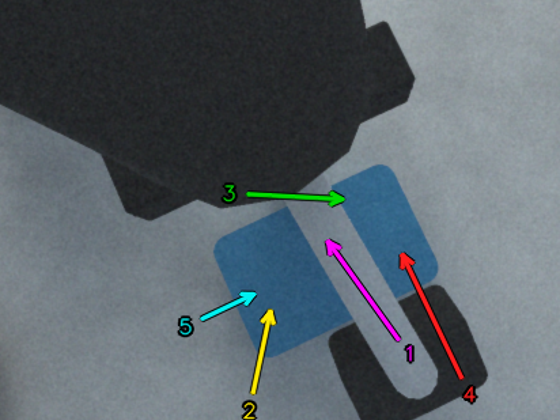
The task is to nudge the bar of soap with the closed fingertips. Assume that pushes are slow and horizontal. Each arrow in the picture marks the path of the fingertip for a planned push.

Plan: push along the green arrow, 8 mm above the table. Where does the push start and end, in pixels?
From (248, 194) to (342, 199)

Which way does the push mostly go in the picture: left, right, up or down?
right

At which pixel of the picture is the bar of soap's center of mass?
(326, 260)

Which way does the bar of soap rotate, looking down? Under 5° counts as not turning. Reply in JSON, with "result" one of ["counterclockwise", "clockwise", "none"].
{"result": "clockwise"}
